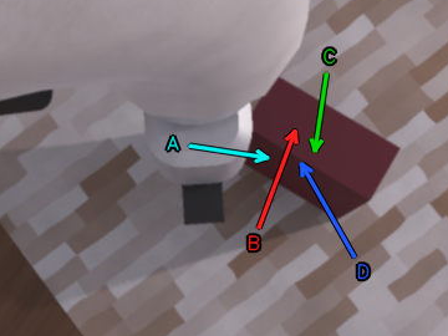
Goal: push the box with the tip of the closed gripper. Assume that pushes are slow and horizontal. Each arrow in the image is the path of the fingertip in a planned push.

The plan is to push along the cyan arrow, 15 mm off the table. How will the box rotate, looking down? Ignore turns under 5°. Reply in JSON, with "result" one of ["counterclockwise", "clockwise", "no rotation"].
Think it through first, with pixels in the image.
The push goes from [190, 145] to [266, 157].
In the image, it goes mostly right.
The center of mass is at [309, 154]. Projected to the push's height, it's at [302, 164].
The push's line passes through the center of mass.
Pushing right, through the center of mass, slides it with almost no turn.
Answer: {"result": "no rotation"}
